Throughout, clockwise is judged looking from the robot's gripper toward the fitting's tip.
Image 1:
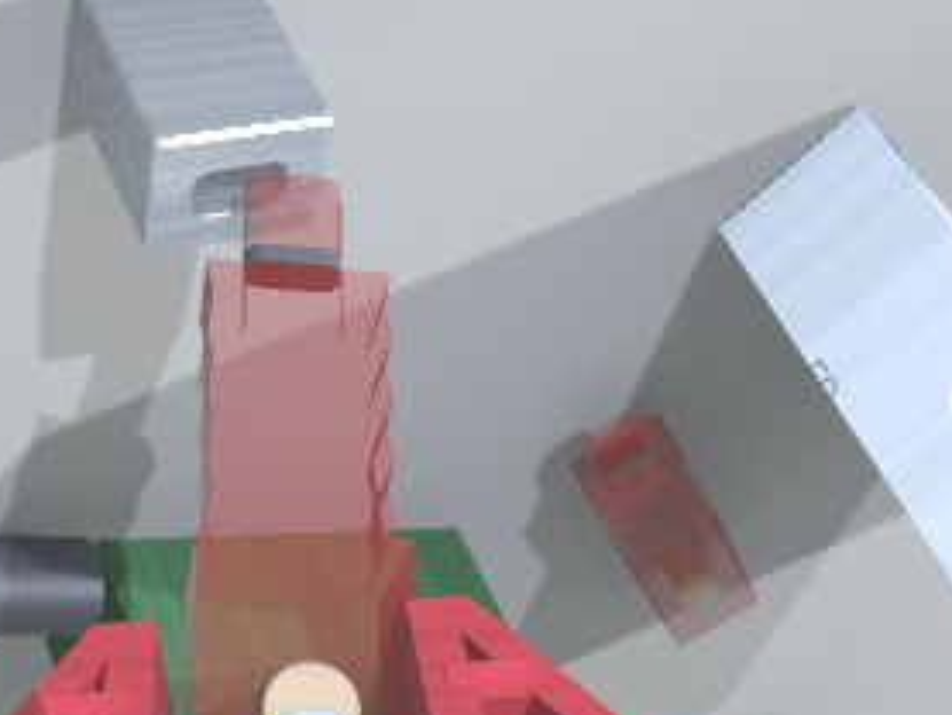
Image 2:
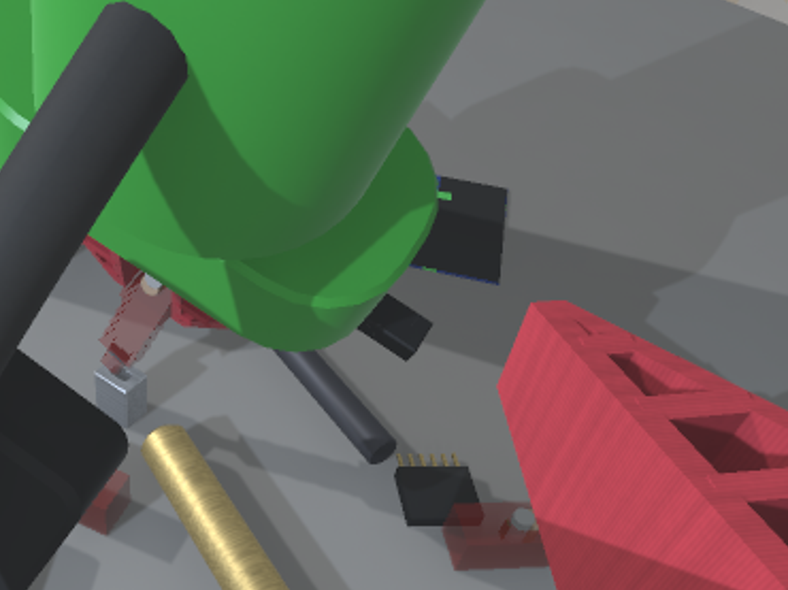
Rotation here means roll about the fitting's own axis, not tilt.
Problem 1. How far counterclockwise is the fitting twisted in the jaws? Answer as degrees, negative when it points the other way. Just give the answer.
-8.1
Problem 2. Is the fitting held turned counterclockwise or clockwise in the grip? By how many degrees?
Clockwise, 8.1°
